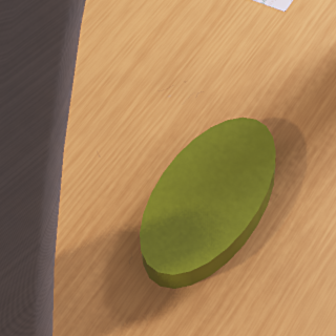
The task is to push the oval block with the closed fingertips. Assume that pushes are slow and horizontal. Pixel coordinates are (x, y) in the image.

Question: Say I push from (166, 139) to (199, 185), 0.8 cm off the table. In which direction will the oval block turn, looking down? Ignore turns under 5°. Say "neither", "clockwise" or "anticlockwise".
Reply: neither
